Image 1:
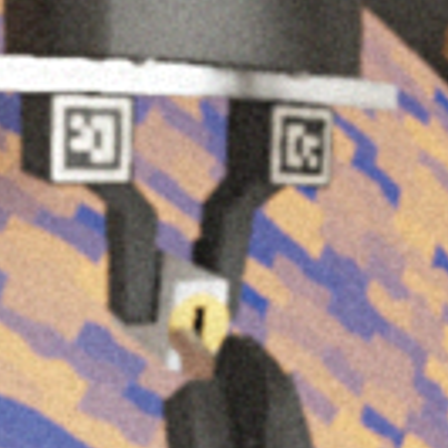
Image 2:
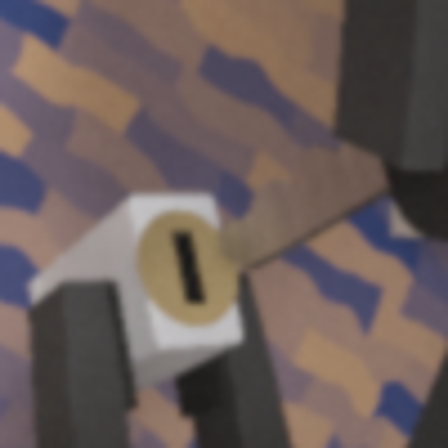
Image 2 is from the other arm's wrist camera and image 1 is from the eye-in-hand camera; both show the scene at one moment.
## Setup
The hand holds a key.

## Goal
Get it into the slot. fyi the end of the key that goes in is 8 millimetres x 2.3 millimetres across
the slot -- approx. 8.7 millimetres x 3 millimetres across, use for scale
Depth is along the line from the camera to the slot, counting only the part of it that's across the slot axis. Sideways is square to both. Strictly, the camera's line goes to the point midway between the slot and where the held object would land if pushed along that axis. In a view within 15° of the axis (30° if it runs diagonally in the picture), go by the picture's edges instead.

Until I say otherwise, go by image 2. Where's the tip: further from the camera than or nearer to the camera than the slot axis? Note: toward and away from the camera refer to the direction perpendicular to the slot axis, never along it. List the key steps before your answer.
Image 2: tip at [226, 245], slot at [188, 267]
Image 1: tip at [176, 339], slot at [198, 326]
Let g be the gap along the axis, d the offset away from image 2's camera, and s the offset downward in image 2
s ≈ 0.4 mm
In image 2 it looks 5.1 mm out along the axis: 0.61 g + 0.79 d = 5.1
In image 1 it looks -2.5 mm out along the axis: 0.57 g - 0.47 d - 0.67 s = -2.5
Solving: g = 0.9 mm, d = 5.8 mm
Answer: further
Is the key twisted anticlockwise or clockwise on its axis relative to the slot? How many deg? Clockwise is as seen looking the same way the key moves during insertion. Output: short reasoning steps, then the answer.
Across its tip, its midline runs from [223, 235] to [228, 255]
Matched to the slot, that would run from [223, 235] to [228, 255]
So it's rolled about 0°
Answer: 0°
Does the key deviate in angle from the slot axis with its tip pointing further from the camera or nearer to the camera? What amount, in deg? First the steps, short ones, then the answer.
If it were straight, the key would be seen about 40° from end-on
It's seen about 50° from end-on
Its rear end leans 50 - 40 = 10° further from the camera, so its tip points nearer to the camera
Answer: nearer, 10°
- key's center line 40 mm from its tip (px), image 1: [249, 428]
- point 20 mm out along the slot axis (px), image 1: [249, 360]
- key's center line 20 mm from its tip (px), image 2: [348, 171]
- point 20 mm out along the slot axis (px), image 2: [288, 197]
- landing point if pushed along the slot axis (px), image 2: [222, 248]
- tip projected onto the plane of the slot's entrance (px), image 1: [174, 338]
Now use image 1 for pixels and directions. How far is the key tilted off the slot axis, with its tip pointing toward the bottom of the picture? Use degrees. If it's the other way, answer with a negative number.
-6
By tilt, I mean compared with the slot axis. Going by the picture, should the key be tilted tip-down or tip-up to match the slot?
tip-down
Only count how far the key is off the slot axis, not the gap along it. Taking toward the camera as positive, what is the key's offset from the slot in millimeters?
3.5 mm
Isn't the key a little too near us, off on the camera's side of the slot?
Yes
